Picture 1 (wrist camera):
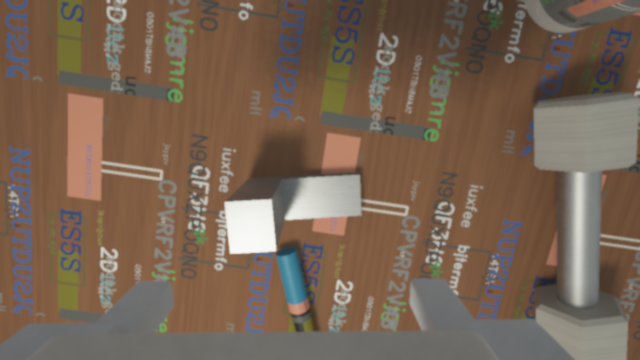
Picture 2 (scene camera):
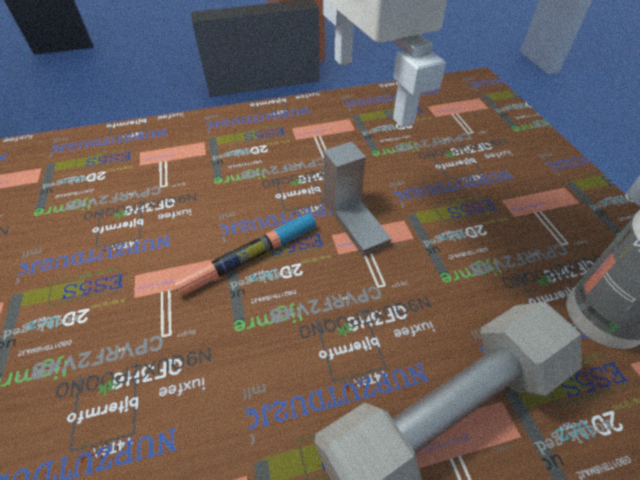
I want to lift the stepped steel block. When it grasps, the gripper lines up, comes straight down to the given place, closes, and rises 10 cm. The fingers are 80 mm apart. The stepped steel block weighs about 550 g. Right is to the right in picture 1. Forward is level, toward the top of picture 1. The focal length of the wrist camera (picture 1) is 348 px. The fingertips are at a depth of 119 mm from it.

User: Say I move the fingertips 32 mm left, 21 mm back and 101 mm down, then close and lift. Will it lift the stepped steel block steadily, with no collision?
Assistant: Yes.

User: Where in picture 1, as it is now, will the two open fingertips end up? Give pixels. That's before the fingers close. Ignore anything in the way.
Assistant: (191, 240) and (317, 239)

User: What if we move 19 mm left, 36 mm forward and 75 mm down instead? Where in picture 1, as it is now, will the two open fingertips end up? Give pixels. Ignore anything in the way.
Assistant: (191, 157) and (341, 156)

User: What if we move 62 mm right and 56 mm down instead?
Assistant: (344, 234) and (504, 232)
